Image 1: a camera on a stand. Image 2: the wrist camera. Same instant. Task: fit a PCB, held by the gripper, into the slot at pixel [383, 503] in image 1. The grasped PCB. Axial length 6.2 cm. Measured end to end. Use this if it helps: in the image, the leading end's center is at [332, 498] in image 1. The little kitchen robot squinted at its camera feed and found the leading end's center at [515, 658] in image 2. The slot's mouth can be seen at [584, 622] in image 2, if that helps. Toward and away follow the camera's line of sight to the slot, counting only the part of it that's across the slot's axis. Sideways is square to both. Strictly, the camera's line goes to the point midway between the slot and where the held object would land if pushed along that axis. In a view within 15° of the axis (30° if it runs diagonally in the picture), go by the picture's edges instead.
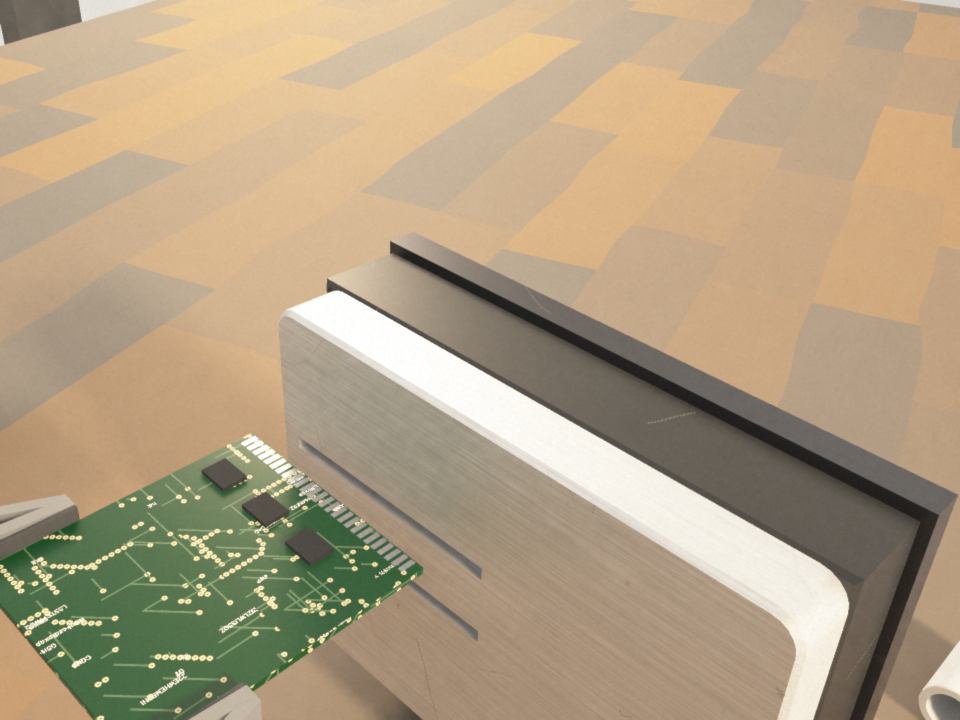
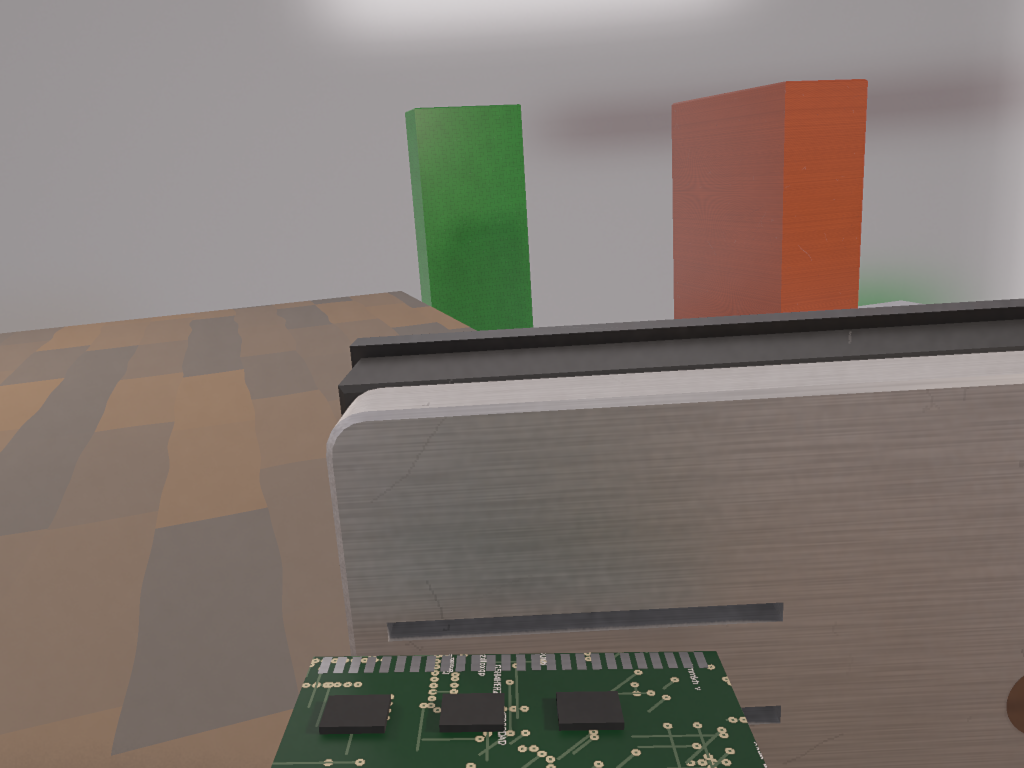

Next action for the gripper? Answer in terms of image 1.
Turn the PCB 3.0° counterclockwise, as seen from its tail end. Move the PCB 6.0 mm toward the bottom of the picture and 8.0 mm to the near side. Then guide it straight in.
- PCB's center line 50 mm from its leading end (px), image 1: [111, 627]
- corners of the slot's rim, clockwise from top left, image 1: [298, 436], [481, 568], [481, 580], [299, 447]
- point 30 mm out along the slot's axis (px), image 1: [260, 574]
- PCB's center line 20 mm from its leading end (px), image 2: [517, 762]
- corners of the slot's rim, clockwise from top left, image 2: [386, 622], [783, 602], [783, 621], [388, 641]
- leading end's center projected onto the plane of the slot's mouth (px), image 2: [515, 636]
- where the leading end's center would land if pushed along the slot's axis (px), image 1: [352, 487]

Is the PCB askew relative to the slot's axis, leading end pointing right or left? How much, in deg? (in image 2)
left, 1.0°

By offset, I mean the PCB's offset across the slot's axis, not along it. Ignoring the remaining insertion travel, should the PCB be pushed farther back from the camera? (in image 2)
No.

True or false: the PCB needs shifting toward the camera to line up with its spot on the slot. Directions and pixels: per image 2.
True
